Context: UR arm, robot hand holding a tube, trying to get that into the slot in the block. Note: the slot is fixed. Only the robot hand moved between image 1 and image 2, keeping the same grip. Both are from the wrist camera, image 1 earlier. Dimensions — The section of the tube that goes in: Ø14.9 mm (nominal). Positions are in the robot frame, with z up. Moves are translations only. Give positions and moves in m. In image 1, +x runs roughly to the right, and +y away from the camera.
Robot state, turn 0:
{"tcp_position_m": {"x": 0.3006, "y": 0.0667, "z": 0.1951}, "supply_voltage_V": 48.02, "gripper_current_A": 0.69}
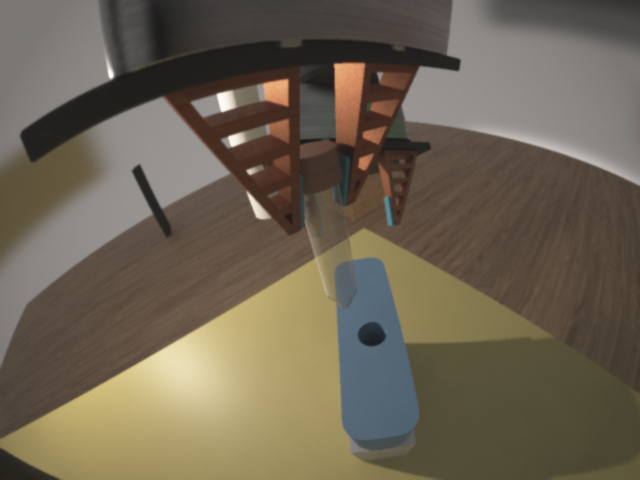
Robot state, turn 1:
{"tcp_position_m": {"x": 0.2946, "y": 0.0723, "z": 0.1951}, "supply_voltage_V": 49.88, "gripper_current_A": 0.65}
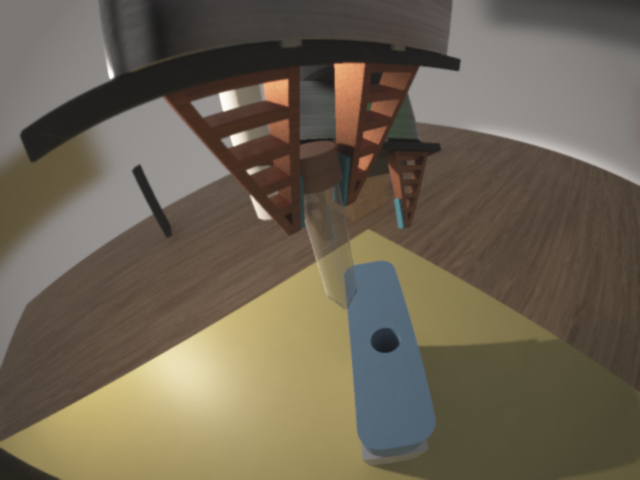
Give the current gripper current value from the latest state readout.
0.65 A

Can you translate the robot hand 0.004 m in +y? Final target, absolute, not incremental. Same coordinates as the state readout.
{"x": 0.2946, "y": 0.0763, "z": 0.1951}
